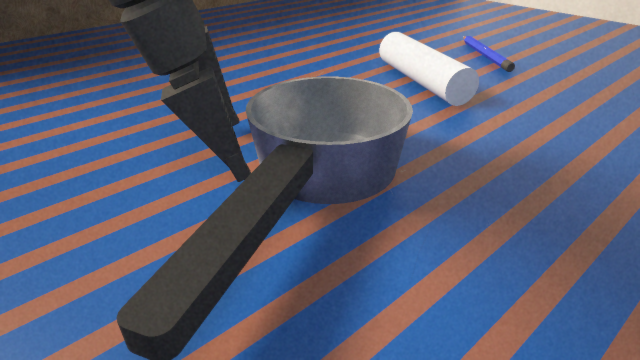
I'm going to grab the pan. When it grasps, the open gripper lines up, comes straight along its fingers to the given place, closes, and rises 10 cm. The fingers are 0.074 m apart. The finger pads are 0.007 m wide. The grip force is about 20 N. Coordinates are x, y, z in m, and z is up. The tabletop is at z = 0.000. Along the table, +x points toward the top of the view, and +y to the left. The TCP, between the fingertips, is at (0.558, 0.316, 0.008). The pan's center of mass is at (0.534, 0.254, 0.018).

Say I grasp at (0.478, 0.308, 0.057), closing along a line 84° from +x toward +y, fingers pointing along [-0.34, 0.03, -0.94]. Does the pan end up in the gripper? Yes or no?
No
